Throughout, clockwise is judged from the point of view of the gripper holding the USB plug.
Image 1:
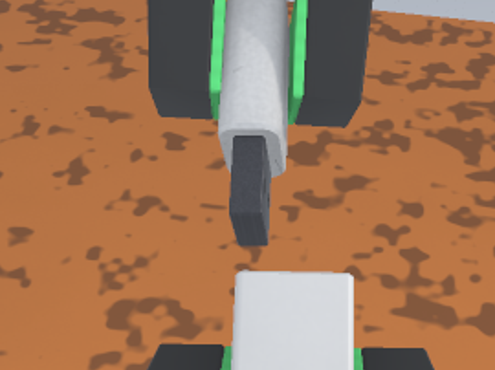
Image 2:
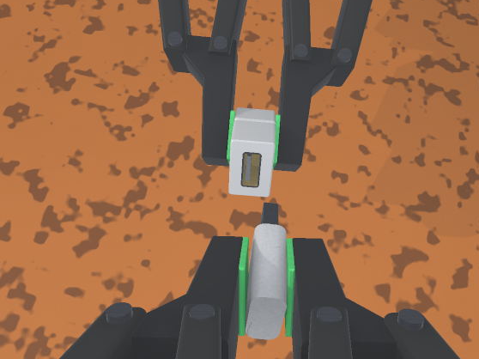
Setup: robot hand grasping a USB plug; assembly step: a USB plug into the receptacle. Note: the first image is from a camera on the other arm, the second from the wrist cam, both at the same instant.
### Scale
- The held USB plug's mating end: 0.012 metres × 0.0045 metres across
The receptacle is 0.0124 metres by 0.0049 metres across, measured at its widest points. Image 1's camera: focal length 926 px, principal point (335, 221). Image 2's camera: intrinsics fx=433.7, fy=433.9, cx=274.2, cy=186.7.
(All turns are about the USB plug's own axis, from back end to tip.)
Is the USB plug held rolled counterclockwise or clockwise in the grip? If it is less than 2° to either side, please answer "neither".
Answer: clockwise
